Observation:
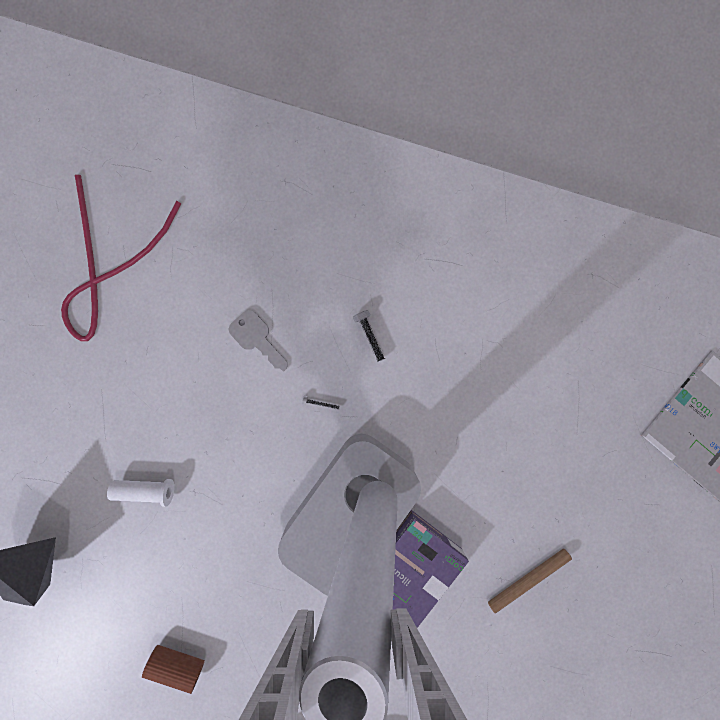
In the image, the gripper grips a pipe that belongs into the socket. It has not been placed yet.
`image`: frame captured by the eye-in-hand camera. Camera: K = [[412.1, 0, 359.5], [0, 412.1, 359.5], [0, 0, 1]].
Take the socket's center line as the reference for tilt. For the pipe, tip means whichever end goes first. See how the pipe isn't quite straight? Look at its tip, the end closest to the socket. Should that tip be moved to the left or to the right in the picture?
Left
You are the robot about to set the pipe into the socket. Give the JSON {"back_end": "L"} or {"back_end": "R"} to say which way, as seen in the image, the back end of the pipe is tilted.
{"back_end": "L"}
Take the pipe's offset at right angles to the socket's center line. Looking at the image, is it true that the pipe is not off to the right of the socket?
No
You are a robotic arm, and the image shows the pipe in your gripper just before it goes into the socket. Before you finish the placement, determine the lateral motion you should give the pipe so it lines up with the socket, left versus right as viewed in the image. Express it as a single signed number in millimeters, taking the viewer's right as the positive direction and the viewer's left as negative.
-7 mm
